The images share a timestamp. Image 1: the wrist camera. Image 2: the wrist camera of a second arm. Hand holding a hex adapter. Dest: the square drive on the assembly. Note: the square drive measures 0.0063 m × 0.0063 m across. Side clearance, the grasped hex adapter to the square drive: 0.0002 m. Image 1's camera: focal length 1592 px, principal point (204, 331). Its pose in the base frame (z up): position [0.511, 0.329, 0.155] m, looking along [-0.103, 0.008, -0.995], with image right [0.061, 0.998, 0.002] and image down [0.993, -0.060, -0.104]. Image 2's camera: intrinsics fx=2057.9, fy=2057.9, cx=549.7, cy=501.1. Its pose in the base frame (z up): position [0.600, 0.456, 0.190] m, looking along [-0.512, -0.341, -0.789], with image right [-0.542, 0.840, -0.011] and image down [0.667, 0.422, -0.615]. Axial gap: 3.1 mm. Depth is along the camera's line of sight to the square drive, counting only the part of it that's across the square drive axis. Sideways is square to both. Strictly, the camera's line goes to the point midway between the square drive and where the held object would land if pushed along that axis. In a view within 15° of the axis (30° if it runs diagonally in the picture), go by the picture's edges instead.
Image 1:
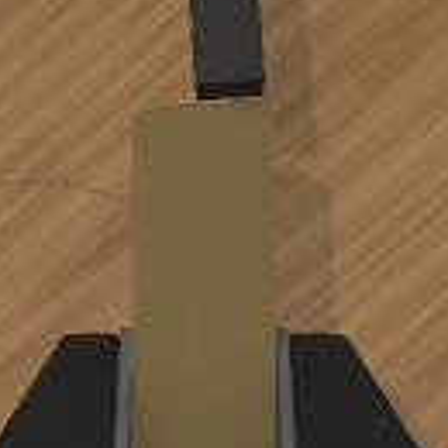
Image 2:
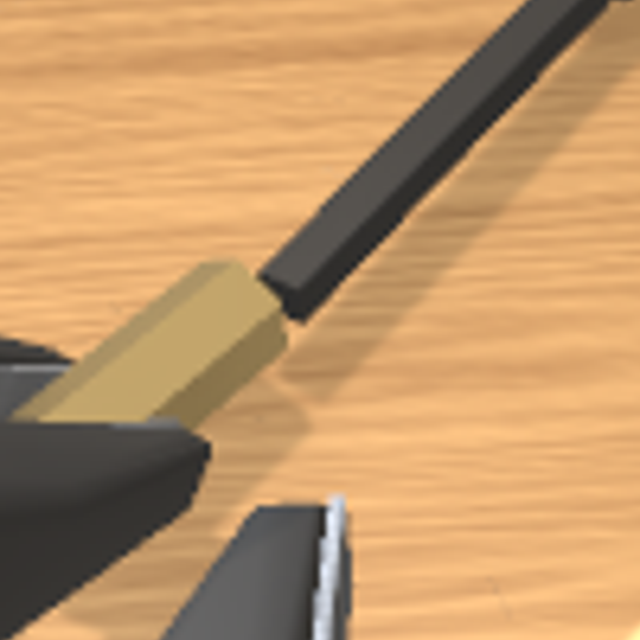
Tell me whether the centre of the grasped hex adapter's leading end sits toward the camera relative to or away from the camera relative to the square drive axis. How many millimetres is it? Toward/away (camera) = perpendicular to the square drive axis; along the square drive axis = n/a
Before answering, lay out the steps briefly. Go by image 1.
Image 1: leading end at (204, 123), square drive at (229, 90)
Image 2: leading end at (247, 303), square drive at (280, 298)
Let g be the gap along the axis, d the offset away from image 1's camera, and s the offset to the right in image 1
s ≈ -2.5 mm
In image 1 it looks 2.8 mm out along the axis: 0.97 g + 0.25 d = 2.8
In image 2 it looks -2.4 mm across the axis (right is positive): 0.58 d + 0.81 s = -2.4
Solving: g = 3.1 mm, d = -0.6 mm
So: 0.6 mm toward

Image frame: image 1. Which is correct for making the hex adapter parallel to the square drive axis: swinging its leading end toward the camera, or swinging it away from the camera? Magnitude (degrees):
3° toward

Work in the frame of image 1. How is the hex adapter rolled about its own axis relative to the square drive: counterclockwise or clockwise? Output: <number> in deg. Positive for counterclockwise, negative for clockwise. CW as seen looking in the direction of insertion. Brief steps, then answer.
Across its leading end, its midline runs from (138, 113) to (268, 132)
Matched to the square drive, that would run from (130, 123) to (278, 123)
So it's rolled about 28° clockwise
So: -28

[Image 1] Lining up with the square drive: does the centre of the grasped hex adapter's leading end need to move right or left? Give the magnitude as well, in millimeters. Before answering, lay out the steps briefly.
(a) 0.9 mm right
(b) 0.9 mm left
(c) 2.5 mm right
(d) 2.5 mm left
Leading end at (204, 123), square drive at (229, 90)
Gap along the axis ≈ 3.1 mm
Pushed straight on, it lands at (202, 90)
Its miss has a component of 27.4 px left
Scale that way ≈ 10.75 px/mm
Offset = 27.4 / 10.75 = 2.5 mm
So: c

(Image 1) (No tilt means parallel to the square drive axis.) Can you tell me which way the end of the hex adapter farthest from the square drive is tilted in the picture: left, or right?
Left

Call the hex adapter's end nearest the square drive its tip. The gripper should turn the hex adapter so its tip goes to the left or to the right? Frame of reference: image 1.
So the tip goes to the left.

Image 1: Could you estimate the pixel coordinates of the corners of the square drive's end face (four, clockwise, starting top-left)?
(195, 83), (265, 78), (262, 96), (196, 100)

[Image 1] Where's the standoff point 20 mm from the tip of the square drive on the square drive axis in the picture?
(245, 302)

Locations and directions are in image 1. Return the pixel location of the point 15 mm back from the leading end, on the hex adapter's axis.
(204, 282)

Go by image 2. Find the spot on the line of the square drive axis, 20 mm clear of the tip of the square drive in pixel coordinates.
(175, 405)

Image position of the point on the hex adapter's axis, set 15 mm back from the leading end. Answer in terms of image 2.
(160, 375)

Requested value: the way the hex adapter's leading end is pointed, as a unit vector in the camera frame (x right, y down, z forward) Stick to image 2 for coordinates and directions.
[0.59, -0.61, 0.53]

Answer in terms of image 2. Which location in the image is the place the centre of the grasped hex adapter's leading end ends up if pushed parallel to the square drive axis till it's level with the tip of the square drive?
(262, 287)

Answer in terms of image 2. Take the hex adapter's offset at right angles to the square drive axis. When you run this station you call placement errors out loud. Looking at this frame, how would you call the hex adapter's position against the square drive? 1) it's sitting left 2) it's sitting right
1

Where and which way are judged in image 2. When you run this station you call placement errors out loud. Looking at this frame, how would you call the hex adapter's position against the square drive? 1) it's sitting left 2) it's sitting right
1
